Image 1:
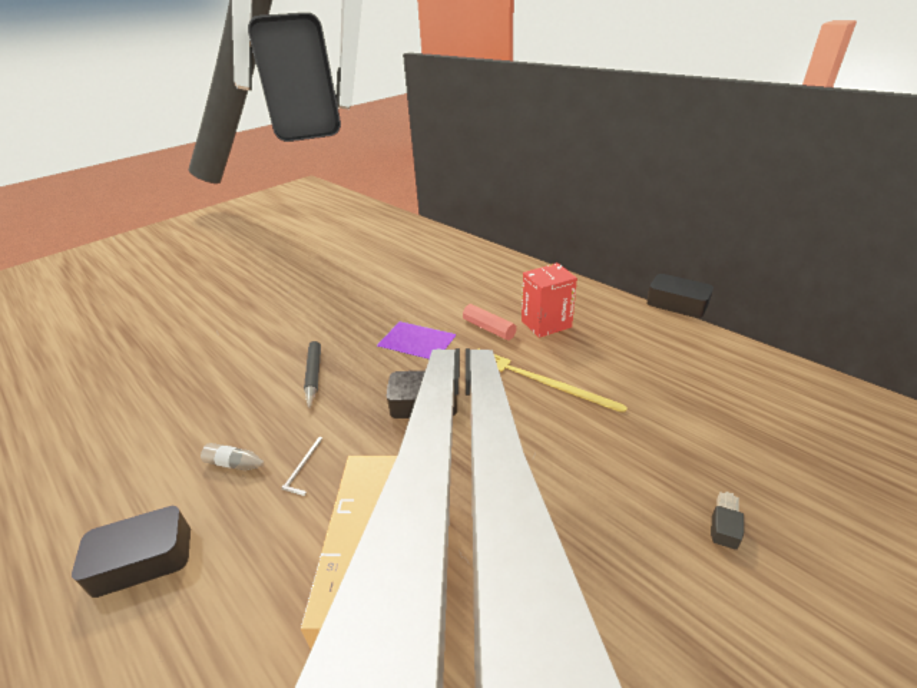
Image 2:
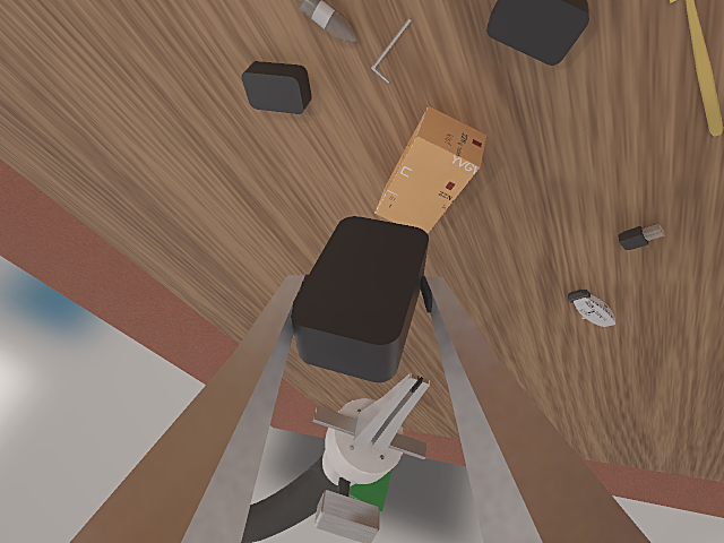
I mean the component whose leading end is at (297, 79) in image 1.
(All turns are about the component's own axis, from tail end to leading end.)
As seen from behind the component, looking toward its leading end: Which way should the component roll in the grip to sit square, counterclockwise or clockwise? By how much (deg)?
Counterclockwise, 16.7 deg

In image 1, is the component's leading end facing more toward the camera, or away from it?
Toward

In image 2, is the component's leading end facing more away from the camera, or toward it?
Away
